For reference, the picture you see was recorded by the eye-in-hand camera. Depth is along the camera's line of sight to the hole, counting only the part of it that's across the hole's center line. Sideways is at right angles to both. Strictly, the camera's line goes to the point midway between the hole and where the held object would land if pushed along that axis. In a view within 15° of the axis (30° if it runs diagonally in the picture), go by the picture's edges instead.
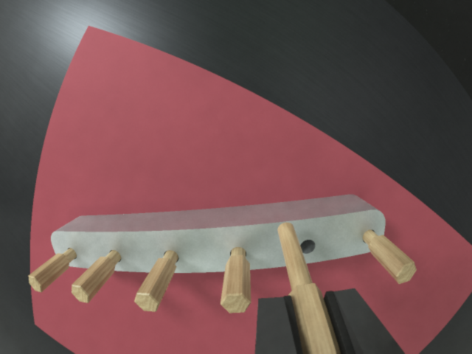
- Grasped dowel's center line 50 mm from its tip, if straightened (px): [317, 311]
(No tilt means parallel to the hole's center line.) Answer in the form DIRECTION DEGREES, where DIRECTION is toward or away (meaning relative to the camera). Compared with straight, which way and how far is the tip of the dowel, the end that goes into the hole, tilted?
toward 10
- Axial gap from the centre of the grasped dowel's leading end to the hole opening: 0.009 m
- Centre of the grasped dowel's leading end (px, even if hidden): [285, 228]
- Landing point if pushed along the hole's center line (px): [282, 220]
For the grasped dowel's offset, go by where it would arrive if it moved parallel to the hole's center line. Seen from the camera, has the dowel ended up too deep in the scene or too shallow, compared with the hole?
Too shallow
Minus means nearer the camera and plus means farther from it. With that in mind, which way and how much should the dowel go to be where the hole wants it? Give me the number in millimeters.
+19 mm
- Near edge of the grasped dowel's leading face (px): [283, 223]
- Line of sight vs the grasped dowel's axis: 37 deg
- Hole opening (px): [307, 246]
